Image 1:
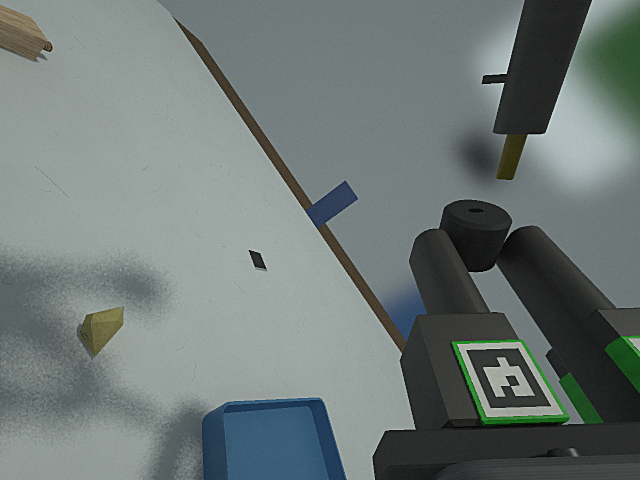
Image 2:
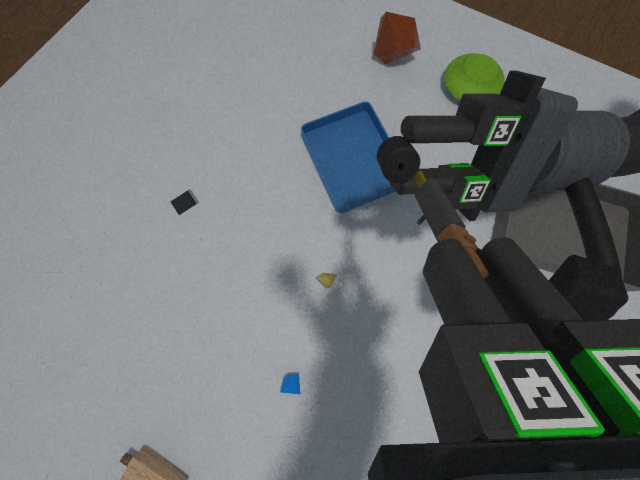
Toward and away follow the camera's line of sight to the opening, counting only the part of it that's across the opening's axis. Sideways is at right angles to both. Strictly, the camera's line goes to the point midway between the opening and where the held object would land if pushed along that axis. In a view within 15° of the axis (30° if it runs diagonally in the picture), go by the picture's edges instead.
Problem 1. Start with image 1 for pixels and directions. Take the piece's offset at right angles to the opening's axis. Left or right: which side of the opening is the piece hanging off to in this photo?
right

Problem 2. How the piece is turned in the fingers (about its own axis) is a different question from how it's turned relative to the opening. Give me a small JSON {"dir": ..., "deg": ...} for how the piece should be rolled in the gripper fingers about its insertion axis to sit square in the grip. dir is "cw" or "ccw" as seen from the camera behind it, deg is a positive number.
{"dir": "ccw", "deg": 27}

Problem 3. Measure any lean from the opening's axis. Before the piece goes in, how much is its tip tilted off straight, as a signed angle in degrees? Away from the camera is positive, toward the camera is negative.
+4°

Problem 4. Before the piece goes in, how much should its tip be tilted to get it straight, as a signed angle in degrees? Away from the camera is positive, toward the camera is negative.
-4°

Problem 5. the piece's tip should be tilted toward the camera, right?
yes

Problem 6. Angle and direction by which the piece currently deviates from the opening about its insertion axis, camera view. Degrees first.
27° clockwise

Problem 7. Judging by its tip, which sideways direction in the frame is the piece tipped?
Right

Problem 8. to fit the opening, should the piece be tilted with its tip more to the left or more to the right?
left

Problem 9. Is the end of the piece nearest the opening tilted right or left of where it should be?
right

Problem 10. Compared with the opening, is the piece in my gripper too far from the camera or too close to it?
It's too close to the camera.

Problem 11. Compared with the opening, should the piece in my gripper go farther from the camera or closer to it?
It should go farther from the camera.

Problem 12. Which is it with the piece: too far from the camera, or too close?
Too close to the camera, 2.9 mm.
